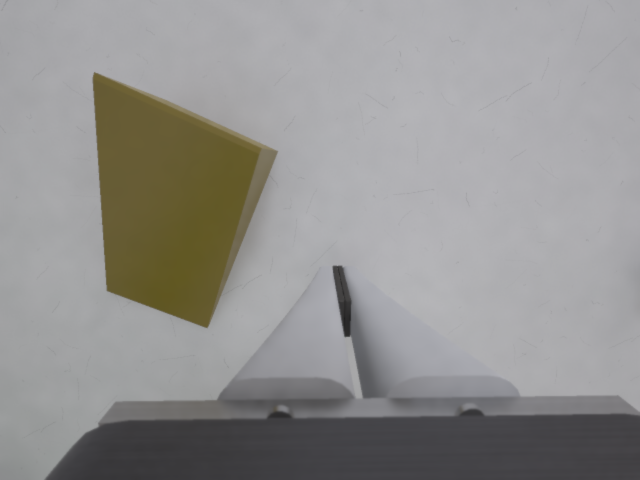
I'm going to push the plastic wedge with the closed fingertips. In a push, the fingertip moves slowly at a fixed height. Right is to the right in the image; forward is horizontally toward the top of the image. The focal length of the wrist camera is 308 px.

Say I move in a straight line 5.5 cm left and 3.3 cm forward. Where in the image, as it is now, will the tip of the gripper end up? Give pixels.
(216, 212)

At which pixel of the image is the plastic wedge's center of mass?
(185, 201)

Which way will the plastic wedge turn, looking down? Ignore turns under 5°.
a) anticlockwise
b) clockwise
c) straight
c

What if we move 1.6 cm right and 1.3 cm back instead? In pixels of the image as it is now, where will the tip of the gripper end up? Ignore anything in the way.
(369, 305)

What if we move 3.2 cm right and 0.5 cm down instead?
(401, 275)

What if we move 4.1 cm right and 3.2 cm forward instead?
(428, 213)

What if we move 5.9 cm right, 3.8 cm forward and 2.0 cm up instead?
(494, 206)

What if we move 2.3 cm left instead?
(289, 280)
